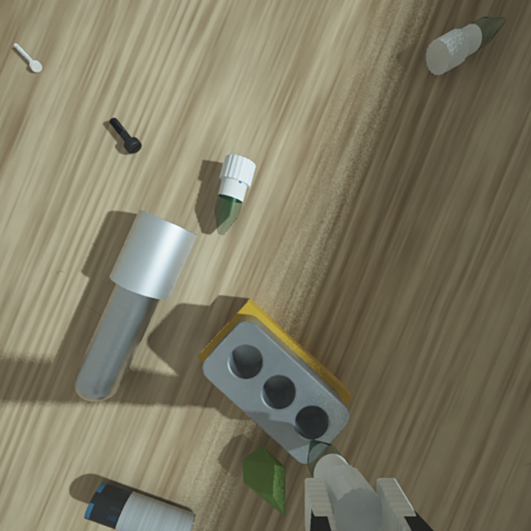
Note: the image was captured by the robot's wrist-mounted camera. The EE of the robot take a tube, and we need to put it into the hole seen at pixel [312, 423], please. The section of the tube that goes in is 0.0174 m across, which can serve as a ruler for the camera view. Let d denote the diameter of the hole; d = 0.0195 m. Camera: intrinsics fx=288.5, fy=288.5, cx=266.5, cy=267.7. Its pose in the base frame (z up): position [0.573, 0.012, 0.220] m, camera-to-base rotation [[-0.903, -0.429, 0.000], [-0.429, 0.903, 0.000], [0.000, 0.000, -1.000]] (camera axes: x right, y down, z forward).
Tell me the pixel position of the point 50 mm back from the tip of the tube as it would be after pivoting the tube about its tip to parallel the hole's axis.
(333, 520)
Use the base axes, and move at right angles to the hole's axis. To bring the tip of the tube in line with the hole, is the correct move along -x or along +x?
+x
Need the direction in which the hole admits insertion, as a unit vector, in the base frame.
[0.00, 0.00, -1.00]
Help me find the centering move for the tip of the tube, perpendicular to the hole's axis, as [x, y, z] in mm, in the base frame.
[4.6, -8.9, 0.0]
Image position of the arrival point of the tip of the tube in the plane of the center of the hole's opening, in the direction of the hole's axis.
(312, 440)
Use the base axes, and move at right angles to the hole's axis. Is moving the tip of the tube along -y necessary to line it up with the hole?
yes
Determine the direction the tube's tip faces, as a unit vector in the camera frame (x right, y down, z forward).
[-0.18, 0.05, 0.98]
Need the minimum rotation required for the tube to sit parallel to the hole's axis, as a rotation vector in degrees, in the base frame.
[-7, 8, 0]
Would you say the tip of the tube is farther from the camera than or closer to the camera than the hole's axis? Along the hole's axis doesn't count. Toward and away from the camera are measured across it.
farther
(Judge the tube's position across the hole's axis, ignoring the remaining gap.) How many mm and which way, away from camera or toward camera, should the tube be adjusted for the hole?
9.7 mm toward the camera.
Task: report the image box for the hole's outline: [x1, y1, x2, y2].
[295, 406, 328, 440]
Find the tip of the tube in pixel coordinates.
(313, 443)
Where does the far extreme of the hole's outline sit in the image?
(316, 439)
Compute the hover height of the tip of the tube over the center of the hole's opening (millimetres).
2.4 mm
